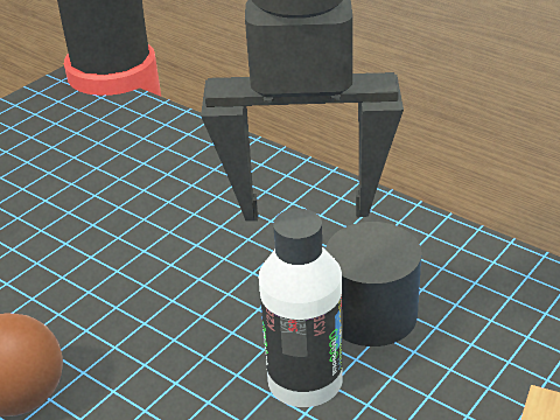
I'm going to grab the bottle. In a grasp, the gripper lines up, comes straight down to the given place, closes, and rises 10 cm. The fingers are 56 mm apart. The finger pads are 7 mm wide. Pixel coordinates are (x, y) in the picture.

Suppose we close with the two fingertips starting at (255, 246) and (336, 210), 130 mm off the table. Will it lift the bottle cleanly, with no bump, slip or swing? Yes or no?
Yes
